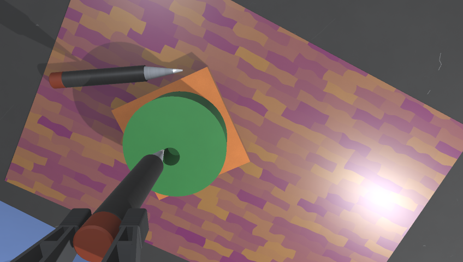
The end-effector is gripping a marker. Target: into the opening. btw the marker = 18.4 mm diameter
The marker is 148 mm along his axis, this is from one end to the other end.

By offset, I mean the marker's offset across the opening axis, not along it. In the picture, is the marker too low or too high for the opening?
It's too high in the picture.
